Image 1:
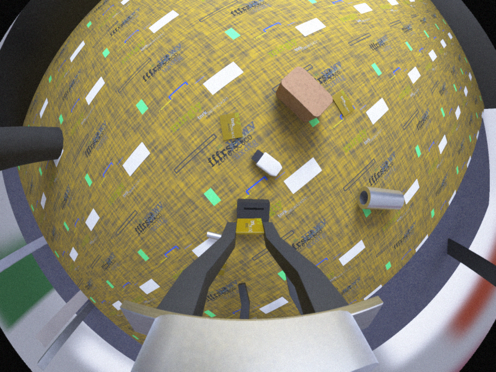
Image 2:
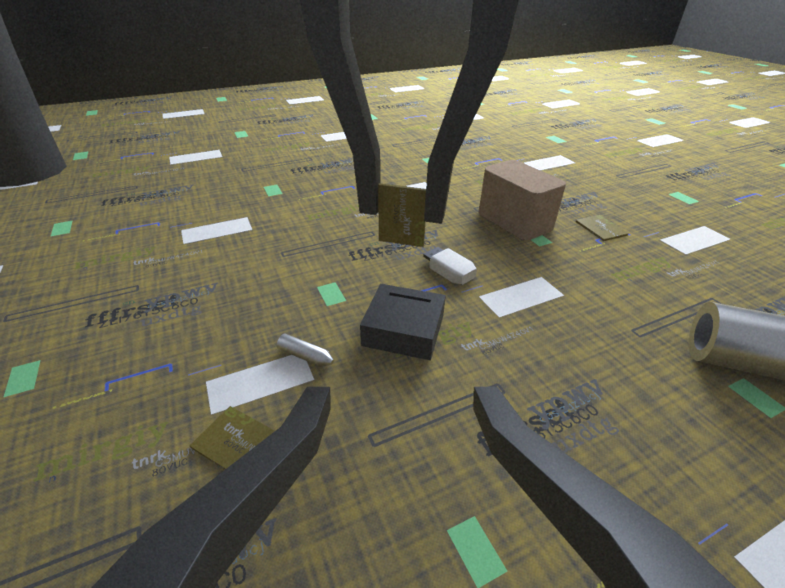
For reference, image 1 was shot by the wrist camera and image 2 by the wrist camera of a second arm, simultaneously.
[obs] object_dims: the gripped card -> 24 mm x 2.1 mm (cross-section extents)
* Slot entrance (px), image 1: (253, 208)
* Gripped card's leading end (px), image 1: (249, 219)
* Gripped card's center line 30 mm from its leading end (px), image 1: (249, 232)
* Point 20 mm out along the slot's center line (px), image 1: (254, 214)
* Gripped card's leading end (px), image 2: (401, 243)
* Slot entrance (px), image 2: (409, 297)
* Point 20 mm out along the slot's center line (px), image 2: (410, 269)
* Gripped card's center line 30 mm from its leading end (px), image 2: (402, 190)
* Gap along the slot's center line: 35.4 mm
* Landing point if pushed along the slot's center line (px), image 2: (400, 295)
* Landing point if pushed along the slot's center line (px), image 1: (248, 208)
